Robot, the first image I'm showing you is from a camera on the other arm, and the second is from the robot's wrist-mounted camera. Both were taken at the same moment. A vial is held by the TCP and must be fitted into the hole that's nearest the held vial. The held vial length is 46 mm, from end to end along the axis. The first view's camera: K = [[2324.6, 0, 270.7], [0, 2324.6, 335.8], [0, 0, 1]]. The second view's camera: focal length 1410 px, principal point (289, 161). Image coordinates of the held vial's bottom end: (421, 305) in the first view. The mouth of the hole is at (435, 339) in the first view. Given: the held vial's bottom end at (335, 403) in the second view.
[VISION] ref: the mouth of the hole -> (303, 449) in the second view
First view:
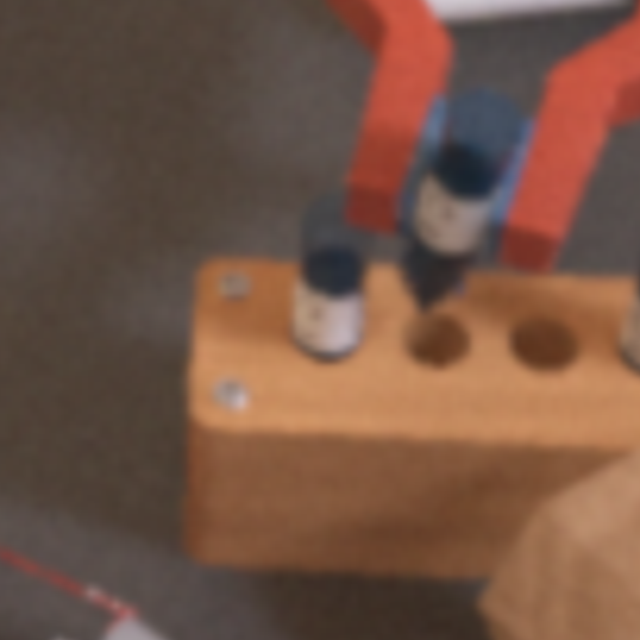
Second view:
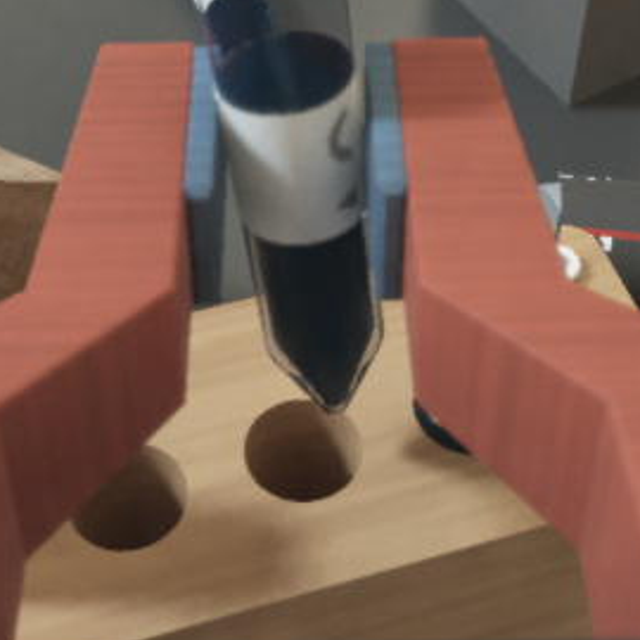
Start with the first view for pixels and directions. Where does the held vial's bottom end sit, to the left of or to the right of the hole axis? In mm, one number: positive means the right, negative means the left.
-2.7
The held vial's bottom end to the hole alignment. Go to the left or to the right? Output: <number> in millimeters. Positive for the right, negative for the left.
+2.7
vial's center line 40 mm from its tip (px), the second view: (274, 9)
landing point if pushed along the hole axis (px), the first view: (417, 335)
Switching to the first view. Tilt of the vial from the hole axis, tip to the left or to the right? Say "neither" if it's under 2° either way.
left
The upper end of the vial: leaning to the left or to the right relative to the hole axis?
right
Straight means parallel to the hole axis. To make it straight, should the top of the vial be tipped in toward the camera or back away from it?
It should be tipped 7 degrees back away from the camera.
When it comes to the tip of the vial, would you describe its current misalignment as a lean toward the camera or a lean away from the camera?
Away
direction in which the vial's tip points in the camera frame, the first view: [-0.12, 0.48, 0.87]
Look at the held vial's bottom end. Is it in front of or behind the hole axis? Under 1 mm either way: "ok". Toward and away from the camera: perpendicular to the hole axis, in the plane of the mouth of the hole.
ok
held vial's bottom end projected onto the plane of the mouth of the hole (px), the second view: (334, 447)
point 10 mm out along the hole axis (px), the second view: (302, 384)
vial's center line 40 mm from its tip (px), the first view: (475, 150)
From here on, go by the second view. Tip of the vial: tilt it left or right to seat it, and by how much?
Left by 6°
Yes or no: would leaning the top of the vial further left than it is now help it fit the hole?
no
